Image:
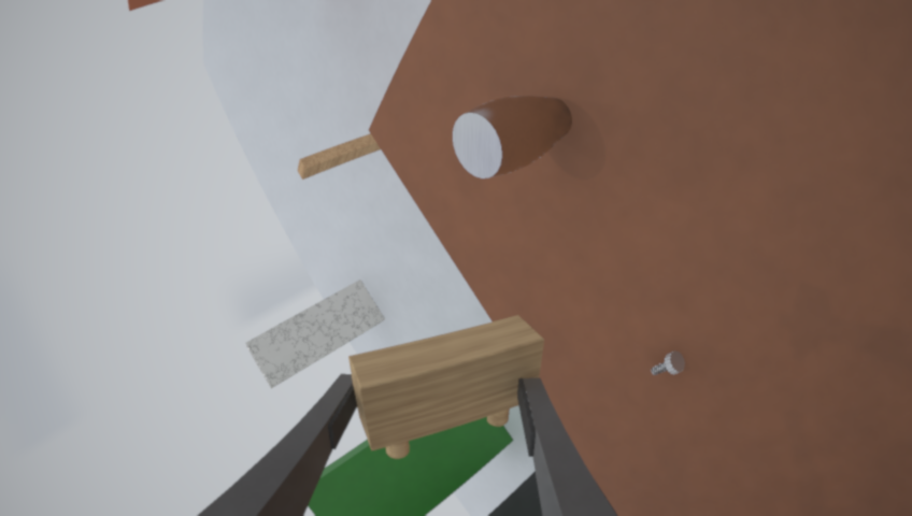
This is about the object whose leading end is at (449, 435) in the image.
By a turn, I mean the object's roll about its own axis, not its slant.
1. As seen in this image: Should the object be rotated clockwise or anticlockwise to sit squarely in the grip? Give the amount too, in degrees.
Clockwise, 26 degrees

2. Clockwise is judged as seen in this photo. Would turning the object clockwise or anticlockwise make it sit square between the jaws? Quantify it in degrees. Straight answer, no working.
Clockwise, 26 degrees
